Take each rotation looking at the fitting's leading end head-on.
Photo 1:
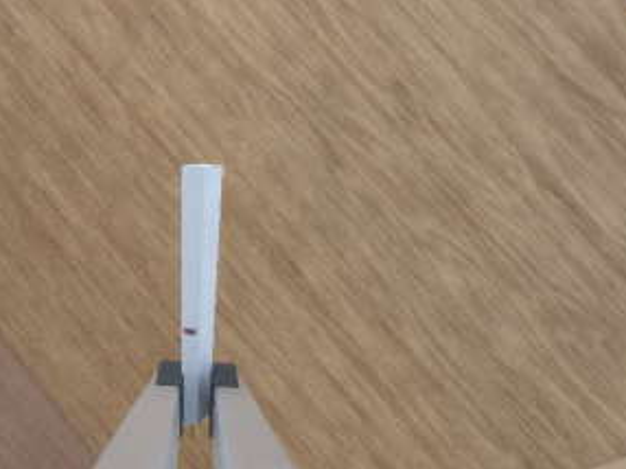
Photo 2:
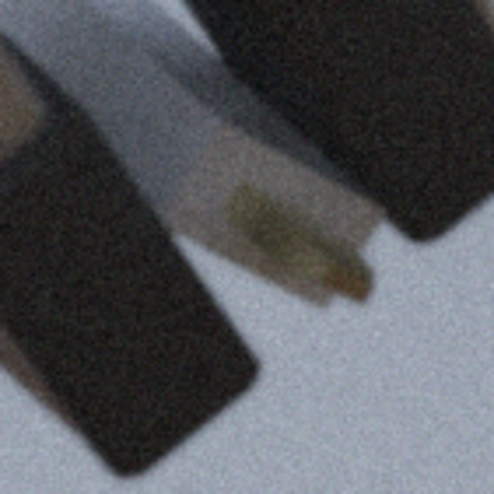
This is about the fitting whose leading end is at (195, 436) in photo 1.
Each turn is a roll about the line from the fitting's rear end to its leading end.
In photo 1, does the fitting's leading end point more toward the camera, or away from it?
Away
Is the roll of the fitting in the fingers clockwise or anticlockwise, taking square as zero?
Anticlockwise
